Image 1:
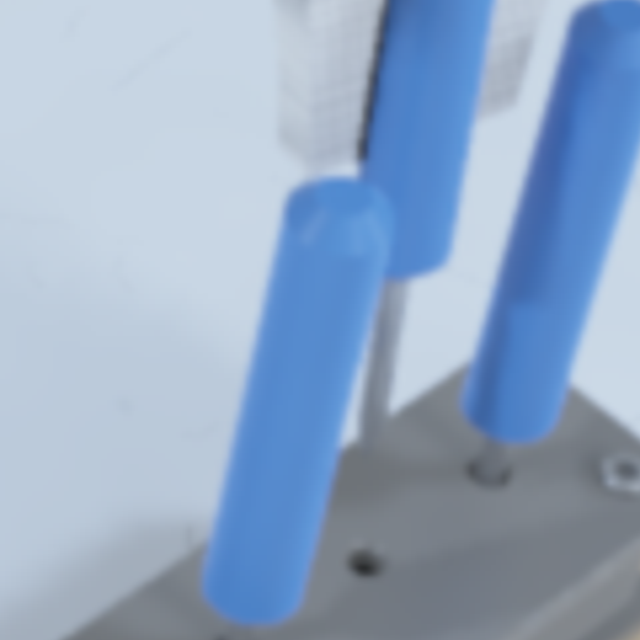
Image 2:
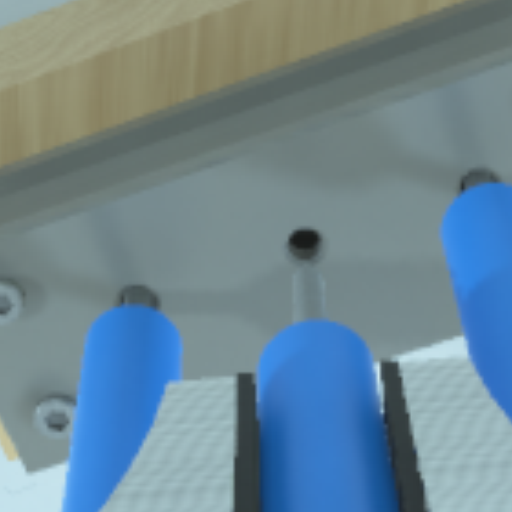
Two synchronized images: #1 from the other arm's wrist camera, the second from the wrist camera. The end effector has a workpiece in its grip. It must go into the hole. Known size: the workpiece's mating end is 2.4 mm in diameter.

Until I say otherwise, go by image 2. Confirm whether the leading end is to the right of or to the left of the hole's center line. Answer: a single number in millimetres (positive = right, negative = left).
0
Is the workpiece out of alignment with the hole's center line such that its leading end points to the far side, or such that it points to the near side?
far side
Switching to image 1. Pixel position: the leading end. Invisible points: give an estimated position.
(365, 458)
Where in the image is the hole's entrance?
(365, 559)
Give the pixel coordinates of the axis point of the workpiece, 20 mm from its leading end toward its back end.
(396, 267)
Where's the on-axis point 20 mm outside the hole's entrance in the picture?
(409, 395)
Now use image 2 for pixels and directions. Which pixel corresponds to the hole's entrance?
(305, 246)
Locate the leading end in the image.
(305, 264)
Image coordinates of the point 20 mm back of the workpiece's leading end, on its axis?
(315, 361)
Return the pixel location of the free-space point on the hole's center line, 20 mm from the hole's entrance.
(314, 360)
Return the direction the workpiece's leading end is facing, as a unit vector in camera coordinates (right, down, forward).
[0.03, -0.40, 0.92]
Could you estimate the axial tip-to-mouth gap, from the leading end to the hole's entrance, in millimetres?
10
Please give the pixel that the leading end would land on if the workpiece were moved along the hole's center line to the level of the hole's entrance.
(301, 214)
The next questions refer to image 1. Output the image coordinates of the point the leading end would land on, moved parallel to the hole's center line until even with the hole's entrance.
(345, 534)
